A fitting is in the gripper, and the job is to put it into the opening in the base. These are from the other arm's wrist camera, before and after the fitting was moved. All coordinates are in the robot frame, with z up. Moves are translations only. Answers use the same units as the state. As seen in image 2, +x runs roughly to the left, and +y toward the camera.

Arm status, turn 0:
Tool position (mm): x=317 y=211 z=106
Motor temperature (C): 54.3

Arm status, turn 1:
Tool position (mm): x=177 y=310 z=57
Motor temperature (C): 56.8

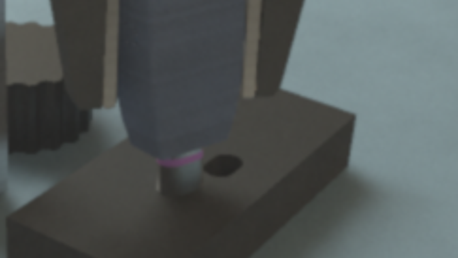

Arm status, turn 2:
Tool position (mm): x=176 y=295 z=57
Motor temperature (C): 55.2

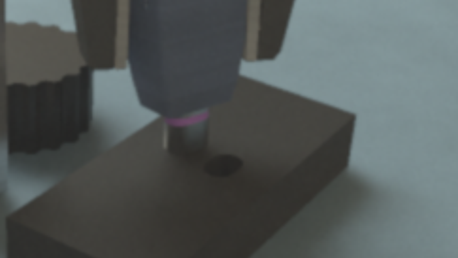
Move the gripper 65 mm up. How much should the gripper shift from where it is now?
x=0 y=0 z=65

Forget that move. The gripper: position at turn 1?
x=177 y=310 z=57

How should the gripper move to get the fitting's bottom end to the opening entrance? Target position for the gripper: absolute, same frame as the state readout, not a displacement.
x=169 y=300 z=56
